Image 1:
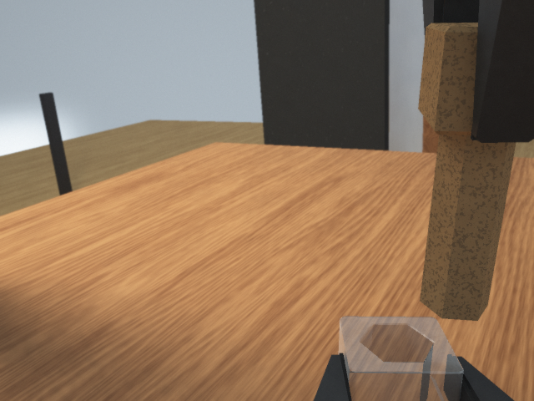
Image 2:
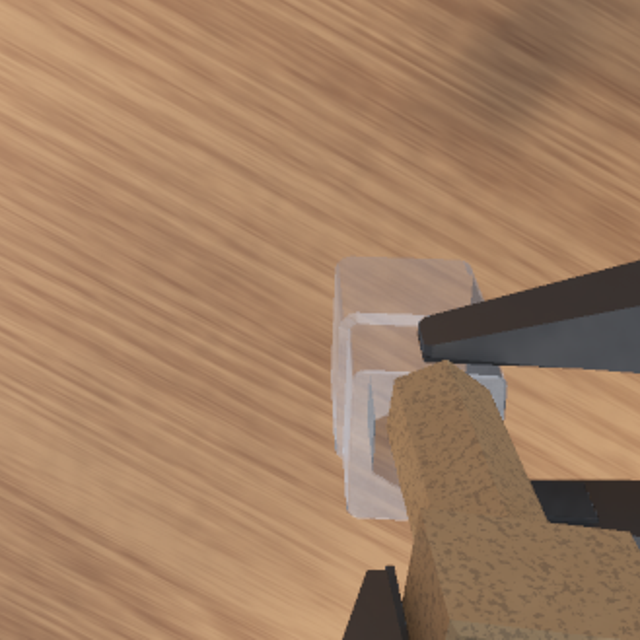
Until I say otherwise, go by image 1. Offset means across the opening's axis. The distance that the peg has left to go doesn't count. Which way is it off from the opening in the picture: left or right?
Right
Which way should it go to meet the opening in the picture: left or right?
Left
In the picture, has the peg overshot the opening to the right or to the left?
It has overshot to the right.
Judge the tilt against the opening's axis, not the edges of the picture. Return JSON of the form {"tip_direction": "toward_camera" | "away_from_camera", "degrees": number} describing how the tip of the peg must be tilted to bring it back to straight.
{"tip_direction": "toward_camera", "degrees": 3}
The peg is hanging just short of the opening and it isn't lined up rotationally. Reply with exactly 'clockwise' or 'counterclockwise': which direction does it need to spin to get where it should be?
counterclockwise
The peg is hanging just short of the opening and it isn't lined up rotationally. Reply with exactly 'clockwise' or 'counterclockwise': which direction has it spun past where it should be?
clockwise
